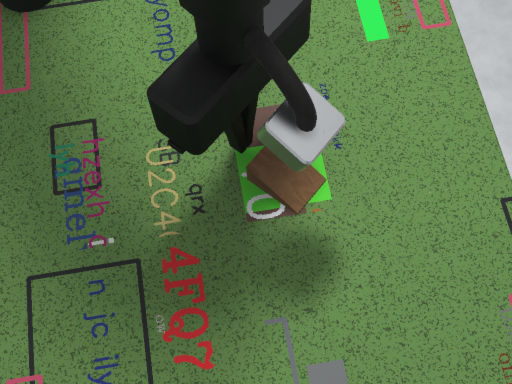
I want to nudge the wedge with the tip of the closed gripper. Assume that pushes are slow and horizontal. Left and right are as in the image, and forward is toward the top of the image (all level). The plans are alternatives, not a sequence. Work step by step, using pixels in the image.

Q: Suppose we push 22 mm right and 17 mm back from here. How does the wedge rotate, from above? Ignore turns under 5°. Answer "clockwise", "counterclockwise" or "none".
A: Center of mass: (280, 171)
Path: (241, 143) to (268, 161)
The line of the push goes through the center of mass.
That leaves almost no lever to turn it.
Answer: none

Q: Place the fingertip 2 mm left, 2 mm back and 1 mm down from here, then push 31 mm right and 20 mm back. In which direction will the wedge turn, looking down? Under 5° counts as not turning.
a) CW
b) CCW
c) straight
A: Center of mass: (280, 171)
Path: (238, 146) to (277, 167)
Looking along the push, its line passes 1 mm left of the center of mass.
That leaves almost no lever to turn it.
Answer: c

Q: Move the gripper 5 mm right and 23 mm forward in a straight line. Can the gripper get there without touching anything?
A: Path of the gripper's tip: (241, 143) to (246, 118)
Height above the table: 10 mm to 10 mm
Nothing is in the way.
Answer: Yes.

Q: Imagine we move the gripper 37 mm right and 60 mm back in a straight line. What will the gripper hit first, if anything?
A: Path of the gripper's tip: (241, 143) to (287, 210)
Height above the table: 10 mm to 10 mm
After 15 mm, a finger hits the wedge at (258, 152).
Answer: The wedge

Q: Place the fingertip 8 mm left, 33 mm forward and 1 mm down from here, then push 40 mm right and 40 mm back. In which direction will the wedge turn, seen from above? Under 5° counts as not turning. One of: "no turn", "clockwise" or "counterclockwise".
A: Center of mass: (280, 171)
Path: (232, 109) to (281, 151)
Looking along the push, its line passes 13 mm left of the center of mass.
Pushing on the left turns it clockwise.
Answer: clockwise
